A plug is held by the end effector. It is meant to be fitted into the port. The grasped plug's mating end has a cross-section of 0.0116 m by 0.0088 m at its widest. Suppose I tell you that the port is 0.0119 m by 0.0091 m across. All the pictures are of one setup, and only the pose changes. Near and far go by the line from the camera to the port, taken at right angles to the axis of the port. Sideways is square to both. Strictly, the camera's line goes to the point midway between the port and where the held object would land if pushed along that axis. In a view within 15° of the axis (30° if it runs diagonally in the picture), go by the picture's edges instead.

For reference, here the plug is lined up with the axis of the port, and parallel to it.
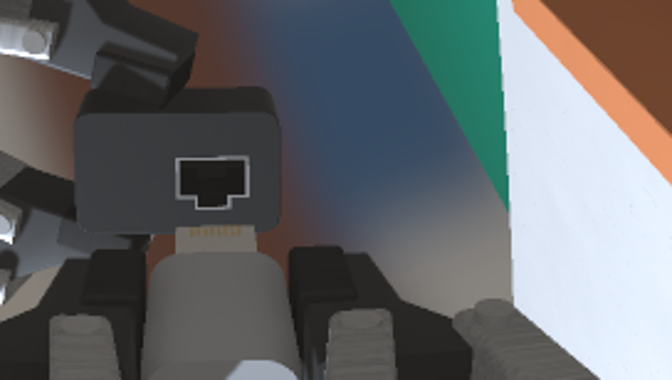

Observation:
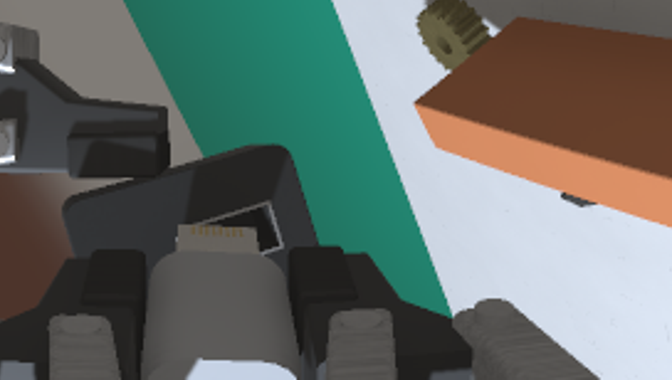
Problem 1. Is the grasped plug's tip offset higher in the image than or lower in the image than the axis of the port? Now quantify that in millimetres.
Lower, 1.1 mm

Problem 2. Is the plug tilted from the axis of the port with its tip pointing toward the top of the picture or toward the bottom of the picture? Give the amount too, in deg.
Up, 19°

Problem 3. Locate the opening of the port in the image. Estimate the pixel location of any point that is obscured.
[237, 236]

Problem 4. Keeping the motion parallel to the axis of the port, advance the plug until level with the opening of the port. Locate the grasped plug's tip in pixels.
[213, 243]

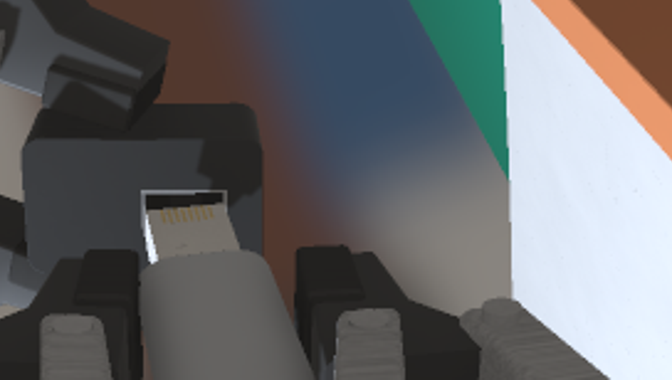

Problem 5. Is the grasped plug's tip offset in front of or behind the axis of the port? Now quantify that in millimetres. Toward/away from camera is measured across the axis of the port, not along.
0.0 mm

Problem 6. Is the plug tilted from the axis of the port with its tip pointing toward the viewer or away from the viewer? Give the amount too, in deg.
Toward, 10°

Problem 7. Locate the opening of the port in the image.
[184, 213]

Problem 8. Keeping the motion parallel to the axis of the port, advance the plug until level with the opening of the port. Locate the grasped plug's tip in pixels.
[184, 213]

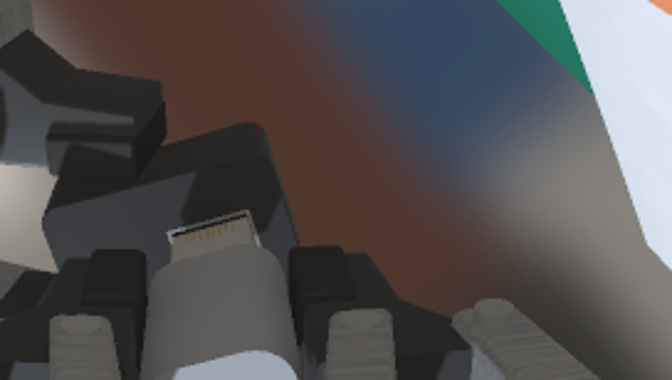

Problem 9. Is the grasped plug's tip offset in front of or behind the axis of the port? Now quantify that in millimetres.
0.0 mm

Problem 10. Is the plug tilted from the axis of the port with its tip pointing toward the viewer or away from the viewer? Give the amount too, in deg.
0°

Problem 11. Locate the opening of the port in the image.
[215, 242]

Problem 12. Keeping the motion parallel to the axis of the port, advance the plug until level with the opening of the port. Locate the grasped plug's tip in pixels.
[216, 242]

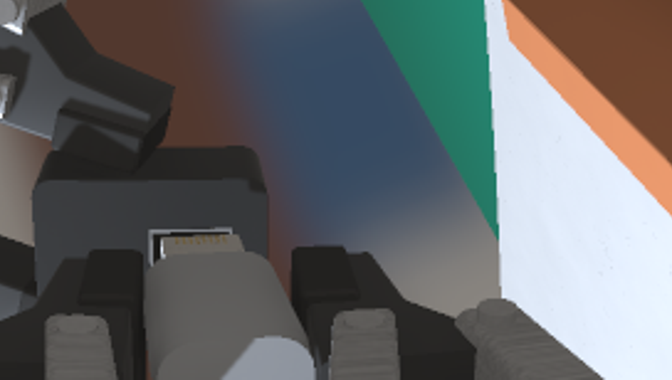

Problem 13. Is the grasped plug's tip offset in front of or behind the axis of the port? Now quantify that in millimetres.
In front, 1.7 mm

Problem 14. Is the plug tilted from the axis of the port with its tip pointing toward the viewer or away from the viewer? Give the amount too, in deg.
Away, 4°

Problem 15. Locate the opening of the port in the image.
[191, 251]

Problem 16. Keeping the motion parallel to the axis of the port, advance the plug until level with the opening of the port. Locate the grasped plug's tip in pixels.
[199, 242]

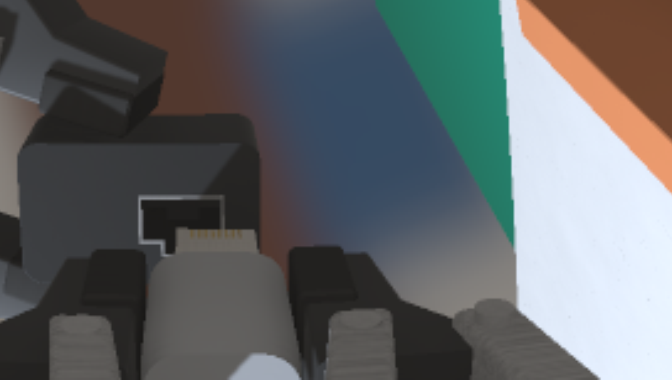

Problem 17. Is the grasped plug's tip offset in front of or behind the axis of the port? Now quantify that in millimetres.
Behind, 4.3 mm

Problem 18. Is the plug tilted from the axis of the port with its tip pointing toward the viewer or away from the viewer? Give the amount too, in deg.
0°

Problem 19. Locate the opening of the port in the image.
[181, 220]

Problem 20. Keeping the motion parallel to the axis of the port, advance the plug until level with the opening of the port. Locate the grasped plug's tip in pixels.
[215, 245]

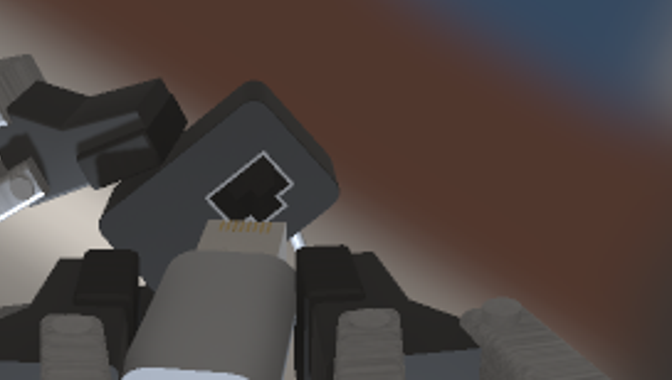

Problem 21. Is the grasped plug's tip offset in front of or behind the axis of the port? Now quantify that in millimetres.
Behind, 2.0 mm

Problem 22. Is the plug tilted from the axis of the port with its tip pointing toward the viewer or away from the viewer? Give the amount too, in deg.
Toward, 7°

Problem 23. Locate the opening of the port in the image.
[249, 191]

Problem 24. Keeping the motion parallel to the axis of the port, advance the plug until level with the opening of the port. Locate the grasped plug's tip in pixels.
[248, 202]

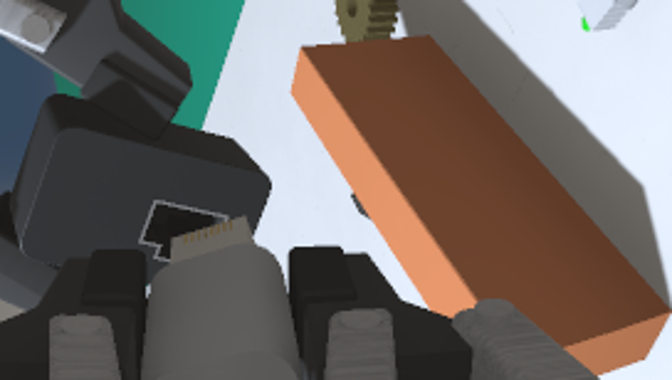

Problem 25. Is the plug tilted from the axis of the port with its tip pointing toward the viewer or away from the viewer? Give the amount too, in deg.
Away, 10°

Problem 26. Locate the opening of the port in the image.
[184, 229]

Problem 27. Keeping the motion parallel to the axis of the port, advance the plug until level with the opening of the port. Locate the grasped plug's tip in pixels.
[198, 220]
